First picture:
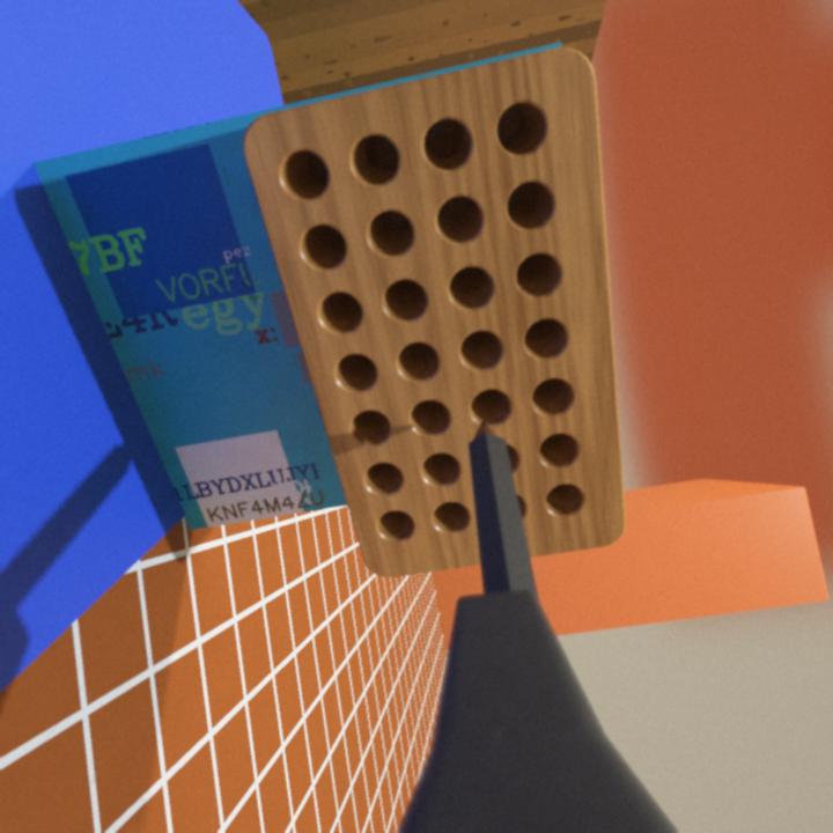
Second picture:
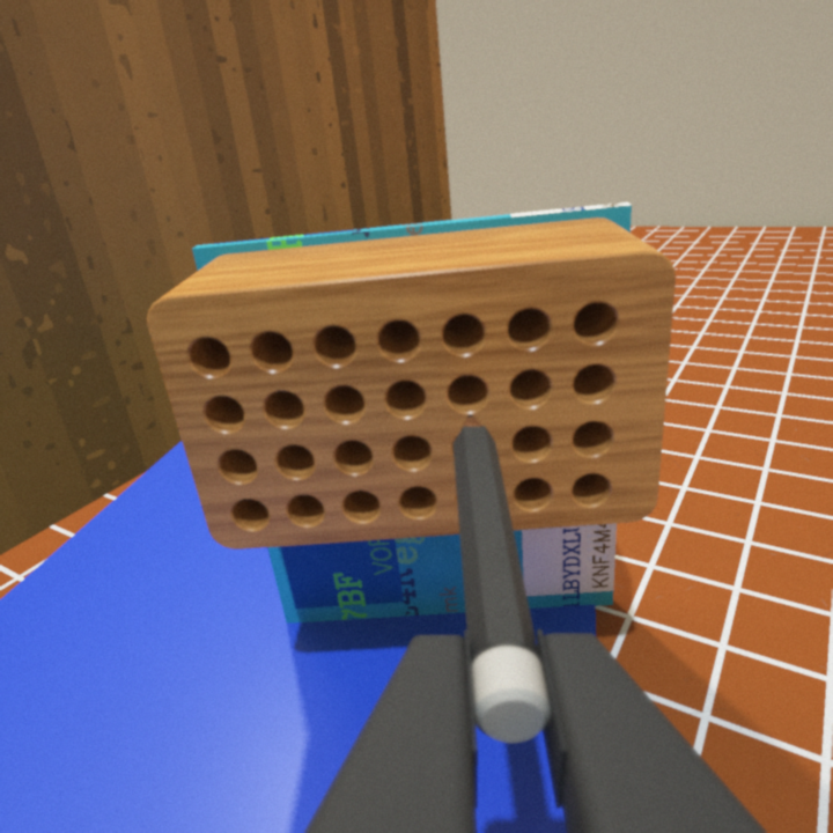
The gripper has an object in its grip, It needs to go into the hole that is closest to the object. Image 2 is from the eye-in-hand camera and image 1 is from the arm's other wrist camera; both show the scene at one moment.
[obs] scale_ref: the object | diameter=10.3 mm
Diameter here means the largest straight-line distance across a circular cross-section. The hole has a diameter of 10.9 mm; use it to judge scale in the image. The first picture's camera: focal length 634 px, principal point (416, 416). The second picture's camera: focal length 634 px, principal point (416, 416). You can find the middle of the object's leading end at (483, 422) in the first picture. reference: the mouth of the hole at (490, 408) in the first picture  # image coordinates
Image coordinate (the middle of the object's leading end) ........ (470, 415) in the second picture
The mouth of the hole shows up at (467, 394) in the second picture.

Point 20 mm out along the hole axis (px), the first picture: (497, 443)
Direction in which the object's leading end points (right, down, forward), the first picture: [0.02, -0.45, 0.89]
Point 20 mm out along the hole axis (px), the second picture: (472, 428)
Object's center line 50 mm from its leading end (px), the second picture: (486, 531)
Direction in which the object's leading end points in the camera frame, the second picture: [0.01, -0.45, 0.90]
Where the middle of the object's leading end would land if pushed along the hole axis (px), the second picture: (468, 403)
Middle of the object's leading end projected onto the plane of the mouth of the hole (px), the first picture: (481, 410)
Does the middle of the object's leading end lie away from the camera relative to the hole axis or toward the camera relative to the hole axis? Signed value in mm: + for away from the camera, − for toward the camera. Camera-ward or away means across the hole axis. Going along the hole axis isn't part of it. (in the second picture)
+2.7
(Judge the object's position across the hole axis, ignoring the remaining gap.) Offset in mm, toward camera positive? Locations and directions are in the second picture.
-2.7 mm
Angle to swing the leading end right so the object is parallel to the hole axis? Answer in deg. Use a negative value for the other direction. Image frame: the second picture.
0
